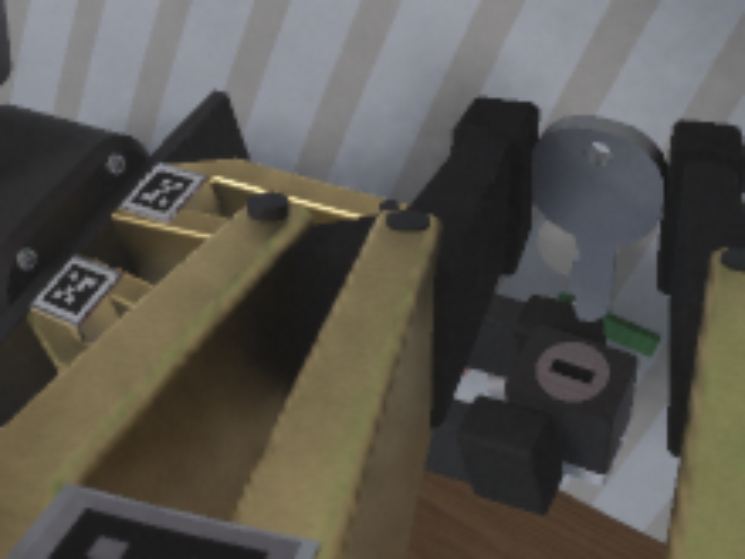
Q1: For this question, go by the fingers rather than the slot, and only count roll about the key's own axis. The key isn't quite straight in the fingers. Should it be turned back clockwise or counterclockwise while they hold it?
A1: It should be turned back counterclockwise, 11 degrees.
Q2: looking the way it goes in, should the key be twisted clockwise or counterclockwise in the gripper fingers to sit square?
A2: counterclockwise
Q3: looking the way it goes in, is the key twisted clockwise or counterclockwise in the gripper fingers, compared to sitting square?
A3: clockwise
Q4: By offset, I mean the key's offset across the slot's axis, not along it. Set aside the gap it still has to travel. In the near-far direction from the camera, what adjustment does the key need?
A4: Move it farther from the camera.
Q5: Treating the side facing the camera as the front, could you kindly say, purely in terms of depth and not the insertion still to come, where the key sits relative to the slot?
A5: In front of it
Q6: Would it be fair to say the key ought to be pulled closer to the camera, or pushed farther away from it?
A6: pushed
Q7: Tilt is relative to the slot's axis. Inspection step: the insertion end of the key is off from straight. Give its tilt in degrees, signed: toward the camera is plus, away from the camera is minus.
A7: 6°
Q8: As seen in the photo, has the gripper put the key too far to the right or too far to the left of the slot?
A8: It has put it too far to the right.
